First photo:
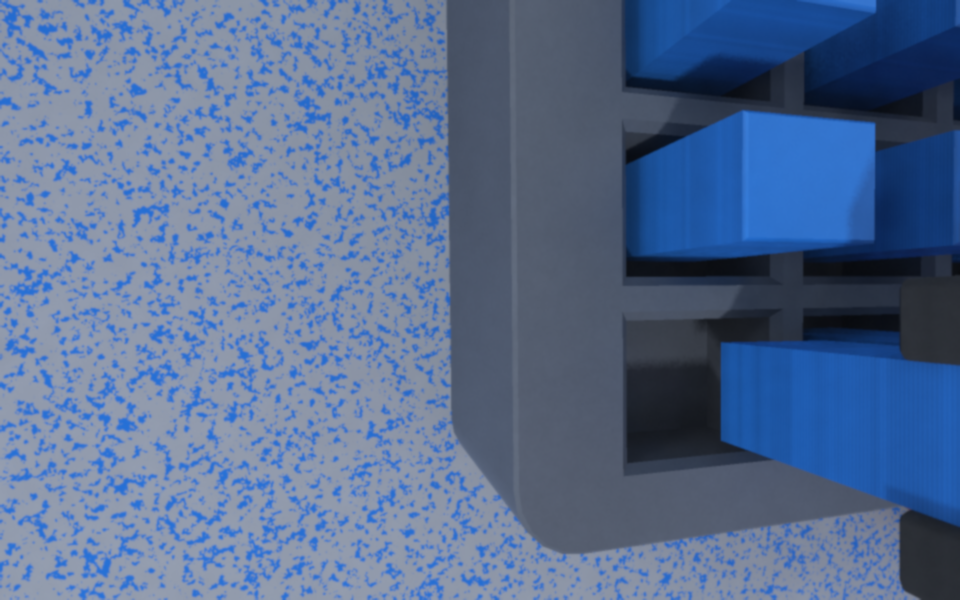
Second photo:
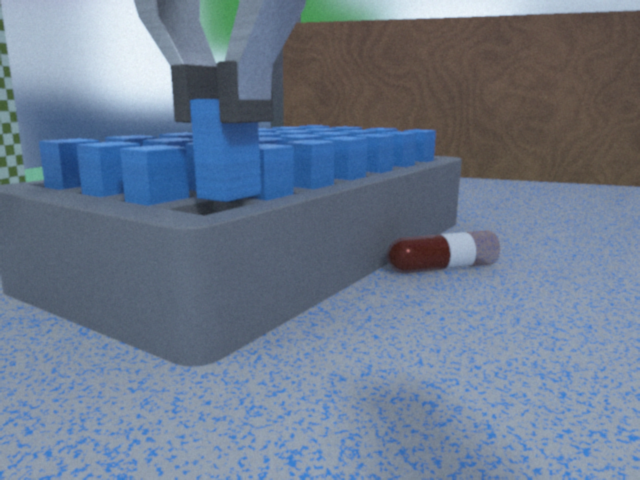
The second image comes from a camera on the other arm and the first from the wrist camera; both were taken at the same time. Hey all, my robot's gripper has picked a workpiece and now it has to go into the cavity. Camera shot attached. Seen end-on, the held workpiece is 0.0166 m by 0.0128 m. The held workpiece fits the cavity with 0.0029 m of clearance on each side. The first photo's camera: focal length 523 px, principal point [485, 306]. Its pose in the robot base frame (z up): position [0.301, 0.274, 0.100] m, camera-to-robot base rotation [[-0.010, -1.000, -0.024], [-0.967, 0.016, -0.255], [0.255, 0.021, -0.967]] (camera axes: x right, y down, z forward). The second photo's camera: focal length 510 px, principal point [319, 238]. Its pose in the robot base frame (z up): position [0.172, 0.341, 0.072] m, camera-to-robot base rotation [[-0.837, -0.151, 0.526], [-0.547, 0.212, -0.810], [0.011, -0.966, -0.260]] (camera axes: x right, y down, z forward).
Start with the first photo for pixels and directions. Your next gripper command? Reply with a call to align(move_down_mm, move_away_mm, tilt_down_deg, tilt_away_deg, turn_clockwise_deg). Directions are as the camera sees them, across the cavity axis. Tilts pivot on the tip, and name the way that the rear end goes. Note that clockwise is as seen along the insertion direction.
align(2.1, -9.0, 1, 1, -1)
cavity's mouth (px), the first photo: [706, 389]
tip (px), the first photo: [771, 388]
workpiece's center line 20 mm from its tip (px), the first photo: [929, 419]
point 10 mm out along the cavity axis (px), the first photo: [764, 404]
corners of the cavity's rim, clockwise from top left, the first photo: [631, 321], [776, 317], [776, 451], [631, 466]
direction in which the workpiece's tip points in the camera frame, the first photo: [-0.25, 0.00, 0.97]
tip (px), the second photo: [229, 196]
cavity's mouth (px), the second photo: [209, 204]
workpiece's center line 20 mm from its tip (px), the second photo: [226, 134]
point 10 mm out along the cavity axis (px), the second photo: [207, 173]
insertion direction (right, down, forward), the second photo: [-0.01, 0.97, 0.26]
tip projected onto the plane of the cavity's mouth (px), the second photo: [229, 200]
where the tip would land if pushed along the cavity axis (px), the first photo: [764, 387]
